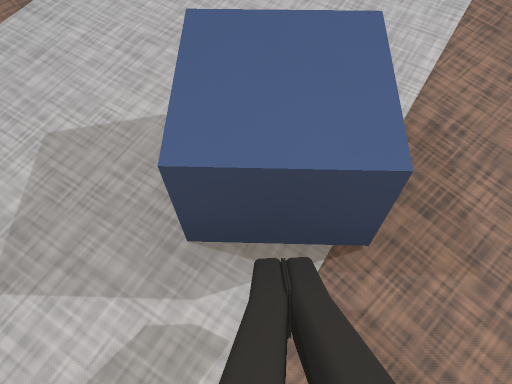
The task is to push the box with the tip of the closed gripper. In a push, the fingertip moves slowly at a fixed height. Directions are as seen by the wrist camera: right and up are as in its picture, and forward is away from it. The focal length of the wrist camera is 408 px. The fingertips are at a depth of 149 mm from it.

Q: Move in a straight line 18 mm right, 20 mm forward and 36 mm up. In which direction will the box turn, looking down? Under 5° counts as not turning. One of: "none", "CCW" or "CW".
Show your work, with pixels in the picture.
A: The push goes from (283, 280) to (322, 183).
In the picture, it goes mostly up.
The center of mass is at (280, 131).
The push's line passes right of the center of mass.
Pushing up, right of the center of mass, turns it counterclockwise.
Answer: CCW
